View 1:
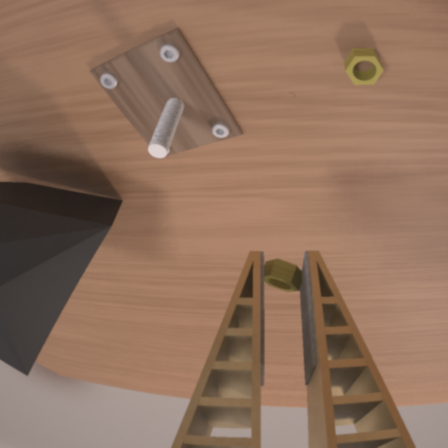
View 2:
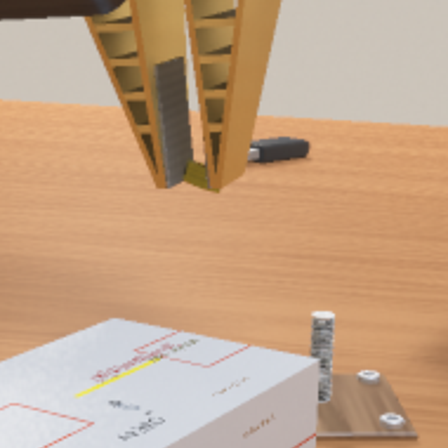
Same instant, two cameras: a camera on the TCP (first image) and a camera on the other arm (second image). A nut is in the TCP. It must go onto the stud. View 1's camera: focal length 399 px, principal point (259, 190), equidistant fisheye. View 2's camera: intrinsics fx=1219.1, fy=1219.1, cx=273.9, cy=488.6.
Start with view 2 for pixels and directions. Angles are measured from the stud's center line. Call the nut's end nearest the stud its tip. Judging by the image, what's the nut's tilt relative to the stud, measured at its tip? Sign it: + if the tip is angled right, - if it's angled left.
-17.4°

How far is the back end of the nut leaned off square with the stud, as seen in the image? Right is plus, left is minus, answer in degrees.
17.4°

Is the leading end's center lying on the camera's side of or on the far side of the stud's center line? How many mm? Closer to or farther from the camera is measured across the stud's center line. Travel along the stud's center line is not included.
far side, 27 mm

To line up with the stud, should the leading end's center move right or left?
right

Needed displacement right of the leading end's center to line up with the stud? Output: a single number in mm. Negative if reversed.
+32
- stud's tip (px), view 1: (157, 151)
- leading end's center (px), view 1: (285, 267)
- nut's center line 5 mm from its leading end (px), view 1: (279, 283)
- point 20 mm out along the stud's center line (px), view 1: (137, 206)
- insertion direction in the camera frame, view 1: [0.09, -0.76, 0.64]
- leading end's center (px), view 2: (200, 186)
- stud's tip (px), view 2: (323, 314)
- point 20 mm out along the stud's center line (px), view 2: (328, 232)
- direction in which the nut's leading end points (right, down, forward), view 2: [-0.33, 0.89, 0.32]
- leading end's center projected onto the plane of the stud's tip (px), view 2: (199, 281)
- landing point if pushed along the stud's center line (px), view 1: (290, 195)
